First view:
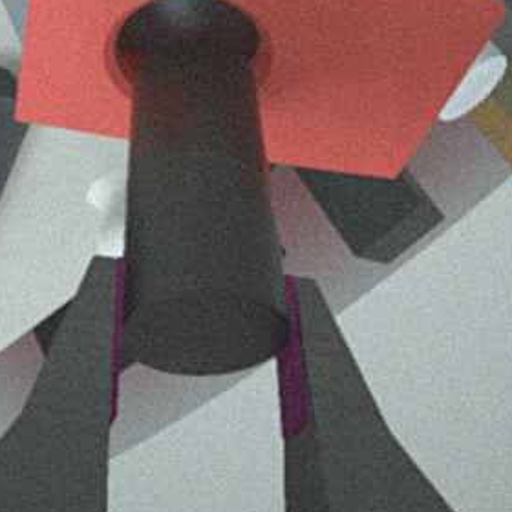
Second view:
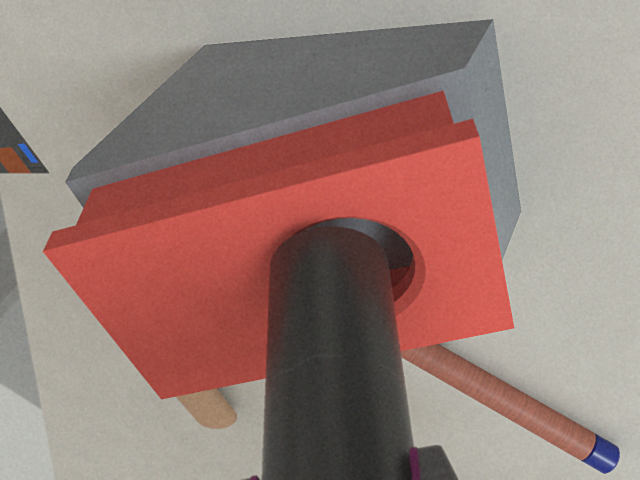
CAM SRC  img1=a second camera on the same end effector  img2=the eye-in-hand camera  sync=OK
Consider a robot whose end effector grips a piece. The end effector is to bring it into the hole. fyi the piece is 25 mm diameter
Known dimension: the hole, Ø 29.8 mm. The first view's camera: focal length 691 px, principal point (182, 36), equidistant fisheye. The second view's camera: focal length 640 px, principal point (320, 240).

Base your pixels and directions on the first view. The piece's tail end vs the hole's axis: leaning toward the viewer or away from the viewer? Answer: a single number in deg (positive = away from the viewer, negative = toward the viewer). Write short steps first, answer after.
Tip at (193, 90)
50 mm back along its center line: (204, 302)
If it were straight, that would be at (197, 315)
The difference has a component of 12.0 px toward the viewer
At about 2.89 px/mm, that's 12.0 / 2.89 = 4.2 mm
Its tail end leans asin(4.2 / 50) = 5° that way, so its tip points away from the viewer
So: -5
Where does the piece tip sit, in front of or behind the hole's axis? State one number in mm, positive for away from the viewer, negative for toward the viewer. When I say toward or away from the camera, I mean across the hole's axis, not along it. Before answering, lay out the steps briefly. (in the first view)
The first view: tip at (193, 90), hole at (188, 59)
The second view: tip at (329, 269), hole at (348, 277)
Let g be the gap along the axis, d the offset away from the first view's camera, and s the offset to the right in the first view
s ≈ 1.1 mm
In the first view it looks 6.2 mm out along the axis: 0.67 g + 0.74 d = 6.2
In the second view it looks -1.9 mm out along the axis: 0.69 g - 0.63 d + 0.35 s = -1.9
Solving: g = 2.4 mm, d = 6.2 mm
So: 6.2
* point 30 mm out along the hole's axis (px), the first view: (189, 179)
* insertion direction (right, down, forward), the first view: [0.00, -0.65, 0.76]
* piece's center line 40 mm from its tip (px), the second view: (338, 446)
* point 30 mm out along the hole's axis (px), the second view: (353, 390)
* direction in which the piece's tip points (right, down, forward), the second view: [-0.03, -0.71, 0.71]
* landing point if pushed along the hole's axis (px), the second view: (328, 261)
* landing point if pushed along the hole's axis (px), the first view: (193, 81)
